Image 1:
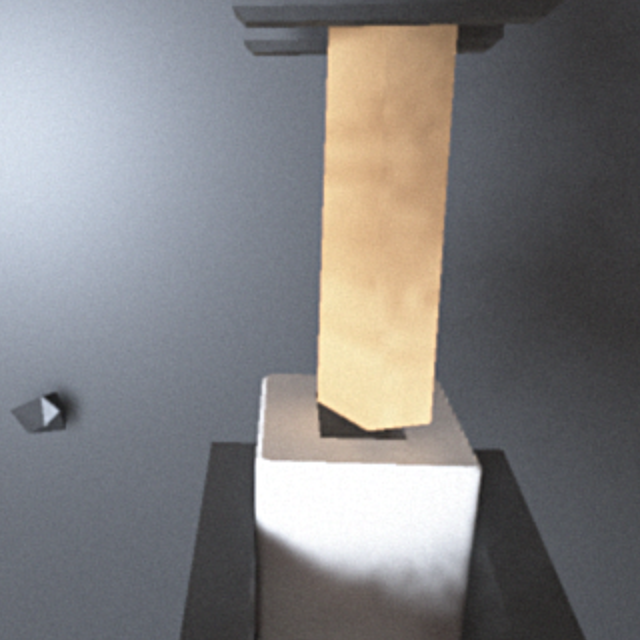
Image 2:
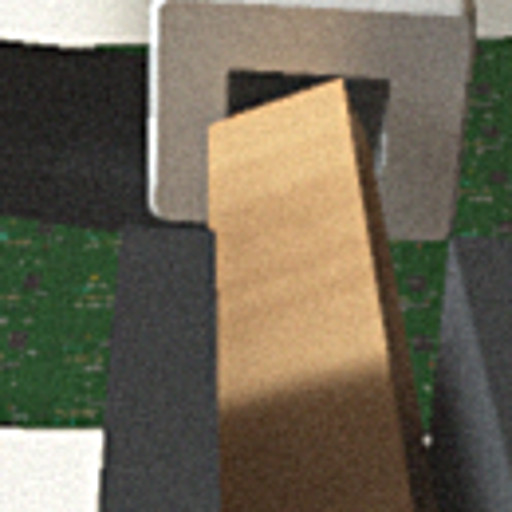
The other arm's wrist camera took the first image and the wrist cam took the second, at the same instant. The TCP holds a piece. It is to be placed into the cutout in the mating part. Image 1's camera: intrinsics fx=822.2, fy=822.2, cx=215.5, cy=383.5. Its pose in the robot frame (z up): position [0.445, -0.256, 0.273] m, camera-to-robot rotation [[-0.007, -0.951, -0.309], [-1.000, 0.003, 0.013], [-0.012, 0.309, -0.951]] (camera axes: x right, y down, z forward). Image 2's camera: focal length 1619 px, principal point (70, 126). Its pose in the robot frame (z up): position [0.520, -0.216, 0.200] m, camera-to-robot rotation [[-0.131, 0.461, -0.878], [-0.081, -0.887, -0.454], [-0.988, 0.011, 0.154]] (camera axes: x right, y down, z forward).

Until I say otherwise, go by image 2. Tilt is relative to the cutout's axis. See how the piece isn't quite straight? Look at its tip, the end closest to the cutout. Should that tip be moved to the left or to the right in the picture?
Right
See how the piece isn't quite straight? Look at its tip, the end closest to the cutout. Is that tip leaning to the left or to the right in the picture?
Left
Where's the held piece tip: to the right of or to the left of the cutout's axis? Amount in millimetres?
left, 0.9 mm
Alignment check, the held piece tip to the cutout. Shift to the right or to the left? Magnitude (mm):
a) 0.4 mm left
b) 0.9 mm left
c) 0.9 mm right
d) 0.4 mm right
c
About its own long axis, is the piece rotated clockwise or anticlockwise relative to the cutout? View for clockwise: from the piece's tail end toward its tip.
anticlockwise
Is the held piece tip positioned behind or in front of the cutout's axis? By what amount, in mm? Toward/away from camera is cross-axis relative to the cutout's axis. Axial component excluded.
behind, 1.1 mm
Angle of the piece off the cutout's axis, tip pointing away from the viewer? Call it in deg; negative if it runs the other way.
0
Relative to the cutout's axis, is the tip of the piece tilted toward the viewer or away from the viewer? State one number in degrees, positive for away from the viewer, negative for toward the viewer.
0
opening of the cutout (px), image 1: (358, 414)
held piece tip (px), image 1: (371, 411)
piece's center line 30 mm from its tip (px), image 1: (388, 58)
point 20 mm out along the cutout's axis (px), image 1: (371, 193)
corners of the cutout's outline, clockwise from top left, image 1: (315, 391), (392, 393), (407, 440), (320, 438)
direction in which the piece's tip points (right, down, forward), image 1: [0.00, 0.97, 0.25]
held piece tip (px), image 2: (290, 138)
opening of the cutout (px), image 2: (305, 121)
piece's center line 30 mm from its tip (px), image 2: (315, 404)
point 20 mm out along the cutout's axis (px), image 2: (288, 277)
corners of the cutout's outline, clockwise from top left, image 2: (227, 68), (390, 78), (382, 174), (224, 162)
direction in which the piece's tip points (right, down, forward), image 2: [0.07, -0.46, 0.88]
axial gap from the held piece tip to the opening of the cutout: 0.7 mm
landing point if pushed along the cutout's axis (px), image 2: (290, 133)
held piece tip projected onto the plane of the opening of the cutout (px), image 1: (370, 418)
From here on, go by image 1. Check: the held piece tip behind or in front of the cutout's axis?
in front
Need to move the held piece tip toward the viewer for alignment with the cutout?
no
